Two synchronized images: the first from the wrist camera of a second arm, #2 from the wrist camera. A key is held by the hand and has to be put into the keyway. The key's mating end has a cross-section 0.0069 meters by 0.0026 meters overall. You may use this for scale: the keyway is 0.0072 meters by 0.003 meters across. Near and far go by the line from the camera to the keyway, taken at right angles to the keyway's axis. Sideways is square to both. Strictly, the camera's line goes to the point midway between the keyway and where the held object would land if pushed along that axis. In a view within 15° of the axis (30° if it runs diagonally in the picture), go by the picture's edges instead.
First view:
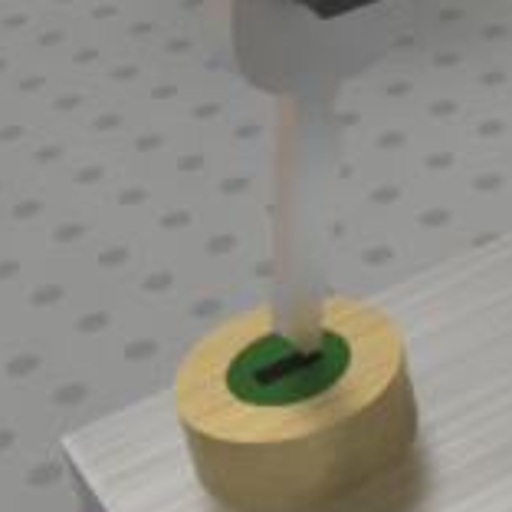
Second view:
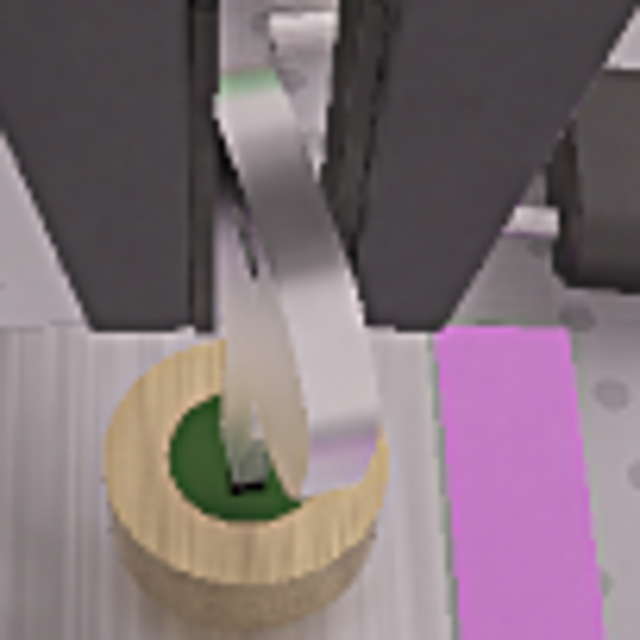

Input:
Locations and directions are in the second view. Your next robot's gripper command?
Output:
Tilt the key's top 14° further from the camera, pivoting on its tip. Twist it 16° clockwise, as seen from its top. Shift the key 2.1 mm further from the camera. Then push it straight in.

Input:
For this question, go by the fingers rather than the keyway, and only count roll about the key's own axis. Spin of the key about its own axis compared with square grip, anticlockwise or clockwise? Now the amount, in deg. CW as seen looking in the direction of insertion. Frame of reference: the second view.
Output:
16° anticlockwise
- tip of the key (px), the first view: (304, 346)
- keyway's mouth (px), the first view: (288, 365)
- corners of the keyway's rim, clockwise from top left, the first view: (250, 373), (314, 344), (326, 357), (261, 387)
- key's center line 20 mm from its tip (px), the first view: (310, 173)
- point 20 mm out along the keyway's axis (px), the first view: (247, 207)
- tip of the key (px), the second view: (248, 470)
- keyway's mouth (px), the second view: (246, 455)
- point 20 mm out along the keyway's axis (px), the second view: (253, 320)
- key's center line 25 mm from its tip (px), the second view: (261, 375)
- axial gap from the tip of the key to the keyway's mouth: 1.3 mm
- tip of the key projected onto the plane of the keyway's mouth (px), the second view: (247, 478)
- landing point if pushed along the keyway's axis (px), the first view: (307, 356)

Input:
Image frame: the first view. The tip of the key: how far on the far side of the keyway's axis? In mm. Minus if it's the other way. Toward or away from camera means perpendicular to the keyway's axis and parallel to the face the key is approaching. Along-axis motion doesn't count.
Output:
0.6

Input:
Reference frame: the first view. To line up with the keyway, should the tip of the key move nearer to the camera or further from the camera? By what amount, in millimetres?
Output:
0.6 mm nearer
